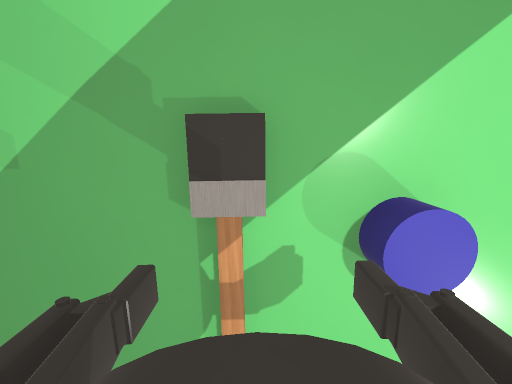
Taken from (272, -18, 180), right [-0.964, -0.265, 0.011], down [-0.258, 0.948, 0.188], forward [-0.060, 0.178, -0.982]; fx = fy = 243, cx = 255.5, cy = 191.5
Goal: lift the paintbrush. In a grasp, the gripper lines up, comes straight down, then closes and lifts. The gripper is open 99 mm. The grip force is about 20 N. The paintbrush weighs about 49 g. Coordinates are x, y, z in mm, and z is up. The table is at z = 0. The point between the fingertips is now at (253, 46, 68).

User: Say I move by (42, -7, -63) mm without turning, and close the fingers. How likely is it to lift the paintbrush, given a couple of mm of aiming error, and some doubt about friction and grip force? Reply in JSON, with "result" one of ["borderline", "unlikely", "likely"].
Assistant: {"result": "likely"}
